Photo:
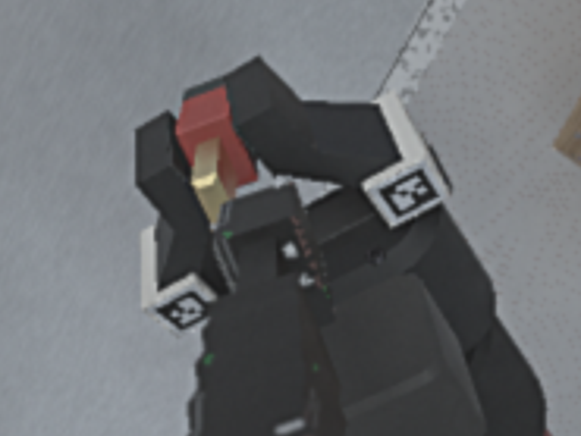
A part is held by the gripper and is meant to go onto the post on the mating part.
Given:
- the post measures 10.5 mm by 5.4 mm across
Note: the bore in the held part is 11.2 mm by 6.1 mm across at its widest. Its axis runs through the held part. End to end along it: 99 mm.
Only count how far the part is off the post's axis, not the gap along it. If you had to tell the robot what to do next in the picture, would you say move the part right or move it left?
I'd say move it left.

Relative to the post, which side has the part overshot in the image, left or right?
Right

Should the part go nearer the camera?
No

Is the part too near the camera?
Yes

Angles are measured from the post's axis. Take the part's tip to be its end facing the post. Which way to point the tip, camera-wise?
Toward the camera.

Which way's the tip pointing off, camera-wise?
Away from the camera.

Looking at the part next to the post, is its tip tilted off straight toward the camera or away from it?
Its tip is tilted off away from the camera.

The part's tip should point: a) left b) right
a
